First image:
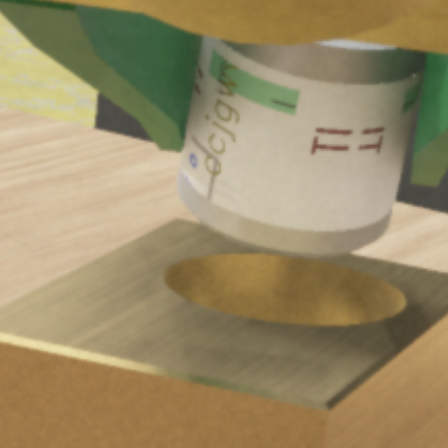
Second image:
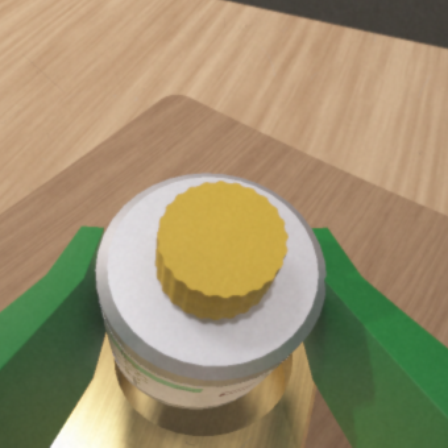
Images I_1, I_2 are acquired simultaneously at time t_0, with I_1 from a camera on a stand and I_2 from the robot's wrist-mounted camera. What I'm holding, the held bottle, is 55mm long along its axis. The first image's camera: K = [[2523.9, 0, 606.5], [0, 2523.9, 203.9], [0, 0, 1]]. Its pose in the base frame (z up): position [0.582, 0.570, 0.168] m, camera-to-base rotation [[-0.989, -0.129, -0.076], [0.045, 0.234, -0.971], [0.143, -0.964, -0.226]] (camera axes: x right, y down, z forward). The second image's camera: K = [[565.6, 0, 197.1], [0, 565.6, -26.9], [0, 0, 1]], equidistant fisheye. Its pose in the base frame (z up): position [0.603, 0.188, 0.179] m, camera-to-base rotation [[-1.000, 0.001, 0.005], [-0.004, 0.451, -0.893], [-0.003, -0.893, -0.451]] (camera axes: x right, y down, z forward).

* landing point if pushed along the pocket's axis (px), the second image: [194, 355]
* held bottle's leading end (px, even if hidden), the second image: [193, 330]

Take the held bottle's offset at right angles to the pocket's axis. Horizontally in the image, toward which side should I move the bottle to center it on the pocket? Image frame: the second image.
The right.
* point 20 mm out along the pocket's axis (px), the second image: [203, 321]
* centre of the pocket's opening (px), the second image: [203, 356]

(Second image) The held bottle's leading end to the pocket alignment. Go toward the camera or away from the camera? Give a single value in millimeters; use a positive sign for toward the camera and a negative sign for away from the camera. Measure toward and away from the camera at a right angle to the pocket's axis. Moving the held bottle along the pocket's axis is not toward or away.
0
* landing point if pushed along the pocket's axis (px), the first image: [273, 285]
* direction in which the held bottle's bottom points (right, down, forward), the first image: [-0.23, 0.88, 0.42]

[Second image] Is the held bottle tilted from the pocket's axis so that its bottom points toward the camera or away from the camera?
away

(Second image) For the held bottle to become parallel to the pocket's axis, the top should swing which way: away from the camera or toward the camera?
away
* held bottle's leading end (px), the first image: [282, 210]
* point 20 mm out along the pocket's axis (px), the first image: [297, 181]
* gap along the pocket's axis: 14 mm
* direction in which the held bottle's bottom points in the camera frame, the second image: [-0.08, 0.77, 0.63]

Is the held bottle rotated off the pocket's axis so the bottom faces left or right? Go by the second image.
left
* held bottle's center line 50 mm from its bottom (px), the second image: [219, 250]
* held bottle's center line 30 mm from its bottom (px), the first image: [313, 60]
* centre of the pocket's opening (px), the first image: [285, 288]
